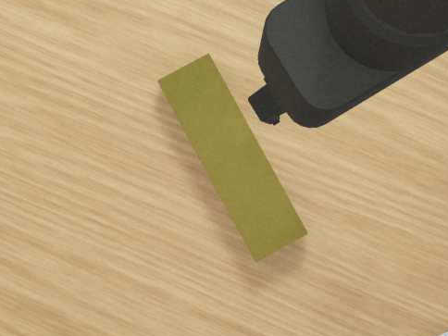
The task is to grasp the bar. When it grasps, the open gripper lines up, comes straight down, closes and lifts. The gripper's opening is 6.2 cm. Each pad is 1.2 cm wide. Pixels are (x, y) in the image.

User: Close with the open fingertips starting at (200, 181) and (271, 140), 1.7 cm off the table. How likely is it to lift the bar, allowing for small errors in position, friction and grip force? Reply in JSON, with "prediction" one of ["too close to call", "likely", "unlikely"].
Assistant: {"prediction": "too close to call"}
